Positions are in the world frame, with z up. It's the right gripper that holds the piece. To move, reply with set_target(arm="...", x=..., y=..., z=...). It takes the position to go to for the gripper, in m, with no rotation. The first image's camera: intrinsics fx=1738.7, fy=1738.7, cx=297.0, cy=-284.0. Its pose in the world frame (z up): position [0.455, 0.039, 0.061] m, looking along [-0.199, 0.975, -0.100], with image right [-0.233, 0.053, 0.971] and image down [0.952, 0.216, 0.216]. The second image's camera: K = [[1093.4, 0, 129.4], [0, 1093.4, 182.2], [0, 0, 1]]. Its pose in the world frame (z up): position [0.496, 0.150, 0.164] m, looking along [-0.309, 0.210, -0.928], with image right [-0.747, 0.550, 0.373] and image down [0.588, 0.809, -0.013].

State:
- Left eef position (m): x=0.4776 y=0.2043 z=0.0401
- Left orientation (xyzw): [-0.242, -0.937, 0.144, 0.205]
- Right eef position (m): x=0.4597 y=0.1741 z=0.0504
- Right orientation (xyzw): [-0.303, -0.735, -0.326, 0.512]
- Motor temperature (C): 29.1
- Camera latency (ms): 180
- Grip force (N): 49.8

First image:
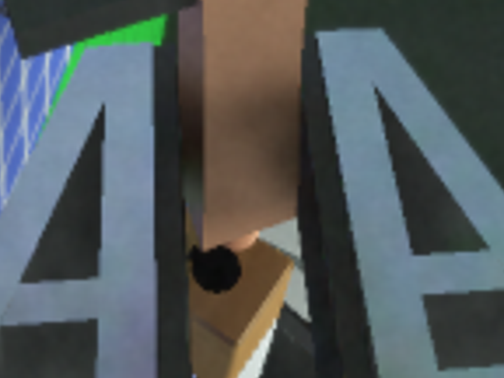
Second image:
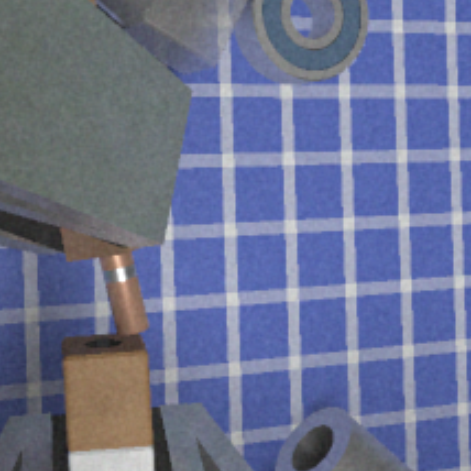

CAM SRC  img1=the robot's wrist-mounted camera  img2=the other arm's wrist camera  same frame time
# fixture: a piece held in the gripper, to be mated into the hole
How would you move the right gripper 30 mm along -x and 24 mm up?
set_target(arm="right", x=0.4297, y=0.1741, z=0.0744)
